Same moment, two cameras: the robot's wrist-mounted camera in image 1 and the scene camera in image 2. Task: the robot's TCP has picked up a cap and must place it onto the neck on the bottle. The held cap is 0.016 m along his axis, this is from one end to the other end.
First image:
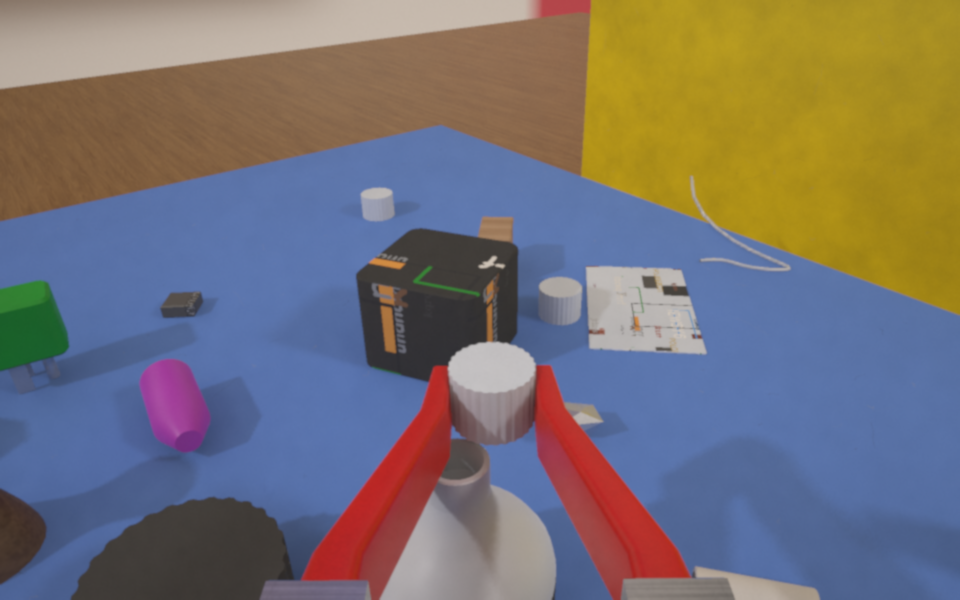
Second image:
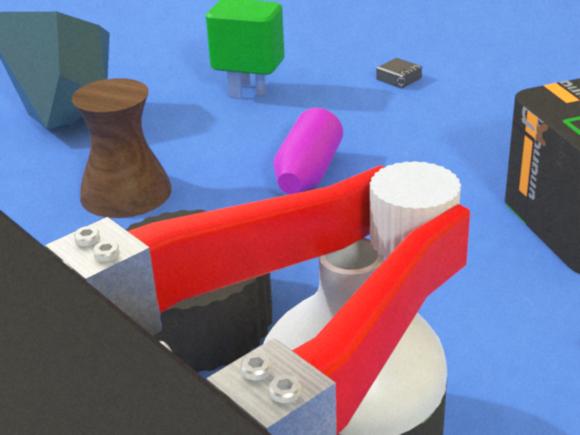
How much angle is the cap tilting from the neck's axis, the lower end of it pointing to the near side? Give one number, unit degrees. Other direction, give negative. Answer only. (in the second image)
0.0
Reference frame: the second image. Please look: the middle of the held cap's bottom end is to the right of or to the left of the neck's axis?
right
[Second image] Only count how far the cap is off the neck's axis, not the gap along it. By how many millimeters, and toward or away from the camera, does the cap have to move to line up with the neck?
3.2 mm toward the camera.
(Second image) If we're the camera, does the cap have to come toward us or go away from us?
toward us
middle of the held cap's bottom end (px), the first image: (492, 417)
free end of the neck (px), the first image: (456, 460)
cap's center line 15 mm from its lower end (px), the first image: (491, 369)
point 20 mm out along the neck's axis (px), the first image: (453, 395)
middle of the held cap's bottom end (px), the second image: (413, 239)
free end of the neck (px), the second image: (351, 253)
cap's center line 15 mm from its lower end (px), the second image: (415, 187)
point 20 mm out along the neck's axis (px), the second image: (350, 185)
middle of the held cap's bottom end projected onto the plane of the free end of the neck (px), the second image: (412, 247)
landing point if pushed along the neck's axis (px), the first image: (492, 424)
